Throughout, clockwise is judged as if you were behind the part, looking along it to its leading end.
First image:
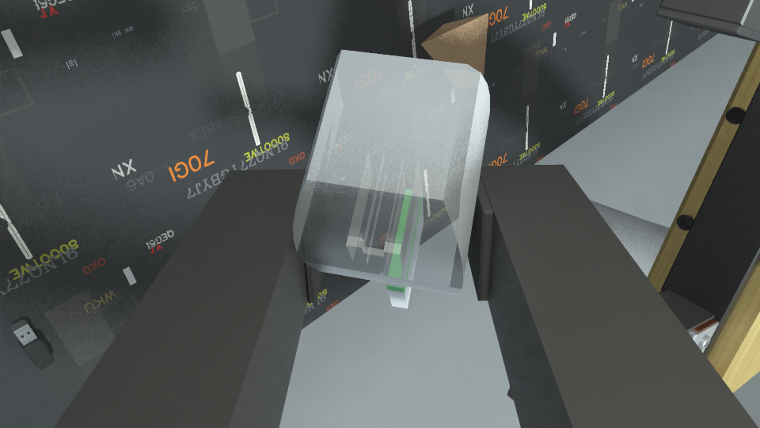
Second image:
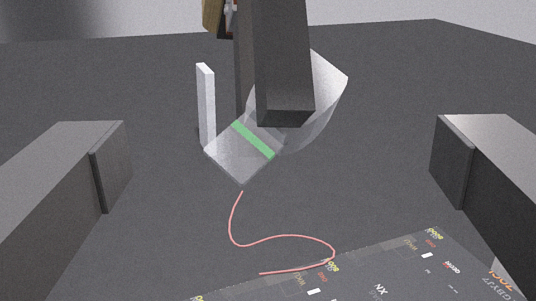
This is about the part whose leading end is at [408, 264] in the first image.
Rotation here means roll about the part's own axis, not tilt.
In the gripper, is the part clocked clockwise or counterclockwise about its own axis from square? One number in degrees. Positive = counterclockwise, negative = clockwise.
-12
